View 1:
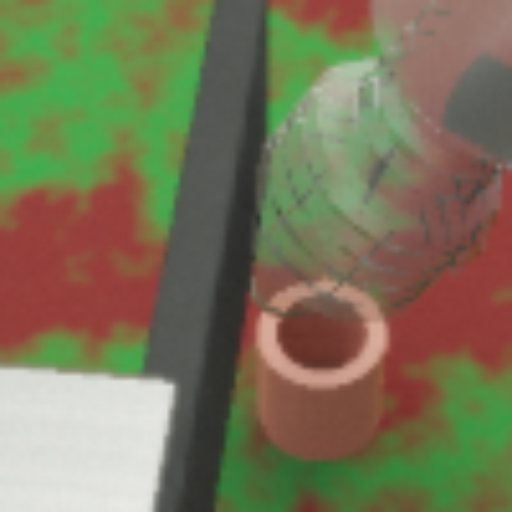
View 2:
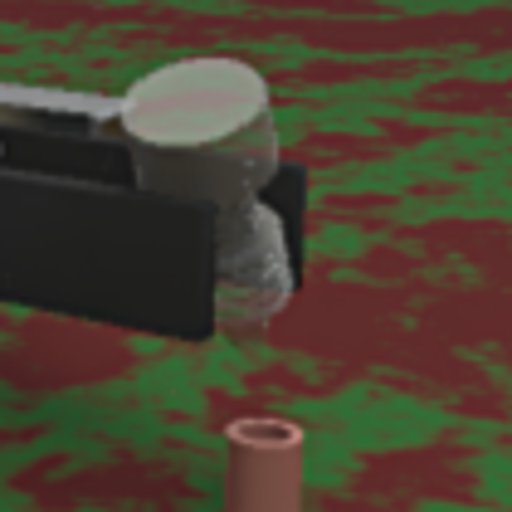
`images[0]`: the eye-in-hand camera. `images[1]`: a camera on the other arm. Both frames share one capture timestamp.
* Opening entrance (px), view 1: (322,332)
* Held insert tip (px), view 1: (273,293)
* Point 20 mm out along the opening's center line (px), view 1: (325,188)
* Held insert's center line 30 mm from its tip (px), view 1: (471,82)
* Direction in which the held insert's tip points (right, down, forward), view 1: [-0.50, 0.51, 0.70]
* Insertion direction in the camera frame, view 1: [-0.05, 0.61, 0.79]
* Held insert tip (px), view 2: (246,340)
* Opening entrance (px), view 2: (264,432)
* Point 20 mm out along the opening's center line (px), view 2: (269,303)
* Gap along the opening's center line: 1.24 cm
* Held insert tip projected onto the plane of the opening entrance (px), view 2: (243,418)
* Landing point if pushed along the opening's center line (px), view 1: (274,378)

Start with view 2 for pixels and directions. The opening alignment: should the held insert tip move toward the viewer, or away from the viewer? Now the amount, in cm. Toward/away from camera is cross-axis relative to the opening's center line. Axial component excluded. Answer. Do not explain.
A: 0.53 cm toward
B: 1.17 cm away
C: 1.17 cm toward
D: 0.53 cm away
A

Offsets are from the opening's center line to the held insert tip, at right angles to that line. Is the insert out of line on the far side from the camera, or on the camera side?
On the far side from the camera, 5.3 mm.

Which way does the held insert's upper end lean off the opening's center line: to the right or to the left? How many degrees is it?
Left, 10°

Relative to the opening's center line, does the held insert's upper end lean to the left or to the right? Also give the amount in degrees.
Left, 10°

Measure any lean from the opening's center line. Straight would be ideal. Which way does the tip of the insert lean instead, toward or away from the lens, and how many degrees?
Away from the lens, 25°

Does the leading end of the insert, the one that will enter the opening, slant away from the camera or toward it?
away
